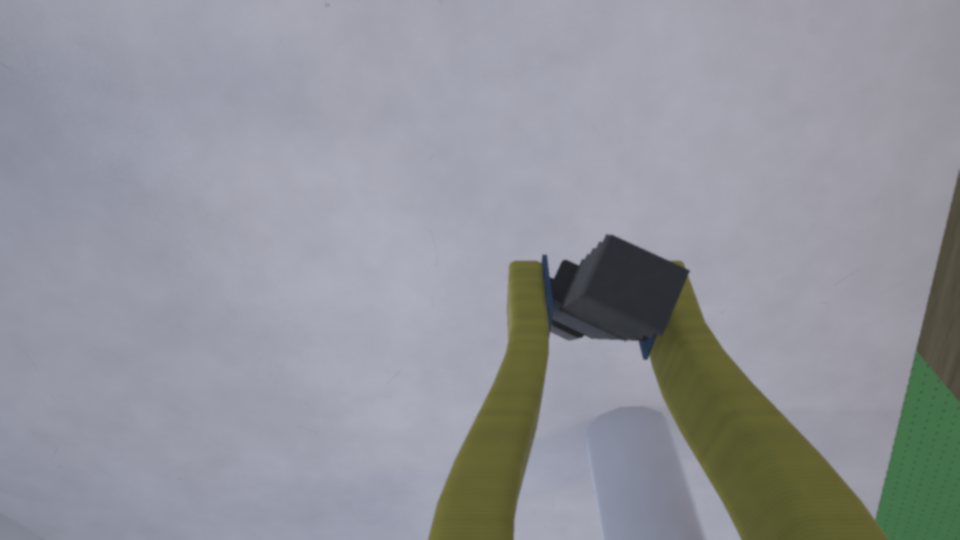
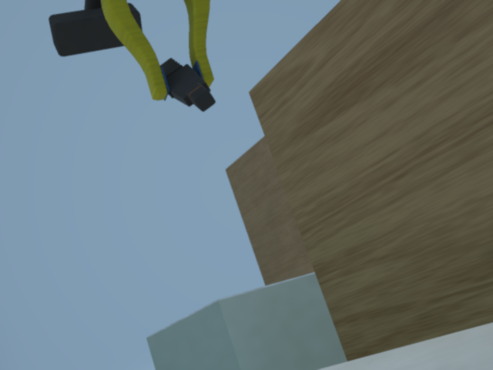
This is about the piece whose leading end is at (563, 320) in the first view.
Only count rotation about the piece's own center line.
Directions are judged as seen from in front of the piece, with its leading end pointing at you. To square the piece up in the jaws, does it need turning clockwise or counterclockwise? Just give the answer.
Clockwise
